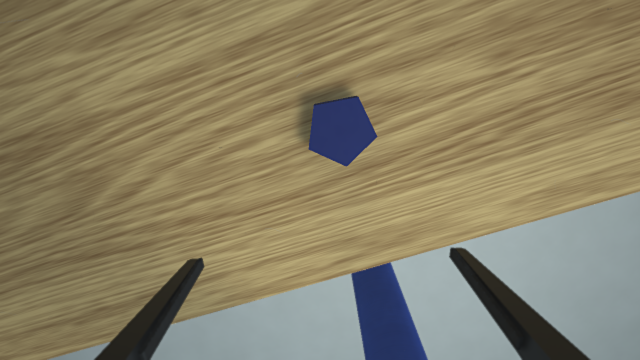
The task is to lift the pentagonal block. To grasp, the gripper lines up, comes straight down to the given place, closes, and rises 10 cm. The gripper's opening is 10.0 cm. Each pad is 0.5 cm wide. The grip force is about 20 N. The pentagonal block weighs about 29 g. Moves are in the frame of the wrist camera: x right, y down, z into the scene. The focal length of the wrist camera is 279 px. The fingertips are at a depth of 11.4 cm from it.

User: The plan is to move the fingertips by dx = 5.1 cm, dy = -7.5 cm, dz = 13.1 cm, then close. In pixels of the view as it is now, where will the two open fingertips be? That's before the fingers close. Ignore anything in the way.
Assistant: (324, 132) and (438, 127)

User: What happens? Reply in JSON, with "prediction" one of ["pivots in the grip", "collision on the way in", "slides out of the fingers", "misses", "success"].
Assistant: {"prediction": "collision on the way in"}
